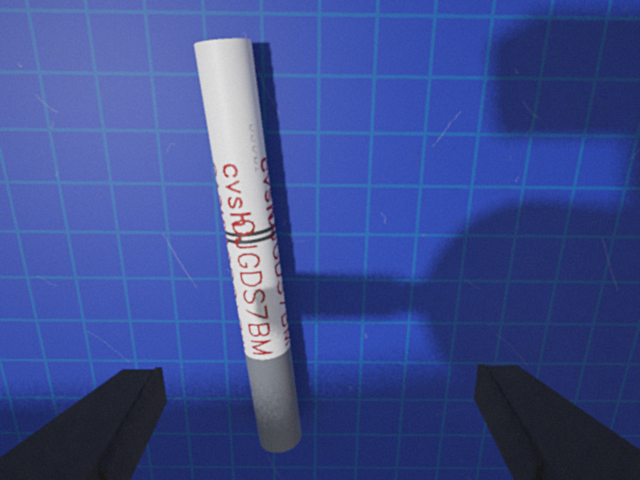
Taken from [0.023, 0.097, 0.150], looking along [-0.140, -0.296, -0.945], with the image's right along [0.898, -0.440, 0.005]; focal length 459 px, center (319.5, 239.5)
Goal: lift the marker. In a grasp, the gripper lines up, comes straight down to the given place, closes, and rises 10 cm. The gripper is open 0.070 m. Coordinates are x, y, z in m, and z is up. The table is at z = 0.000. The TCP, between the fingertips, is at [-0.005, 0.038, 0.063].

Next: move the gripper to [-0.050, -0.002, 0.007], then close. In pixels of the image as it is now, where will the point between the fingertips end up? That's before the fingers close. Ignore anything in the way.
[259, 416]

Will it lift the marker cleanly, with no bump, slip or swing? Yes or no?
Yes
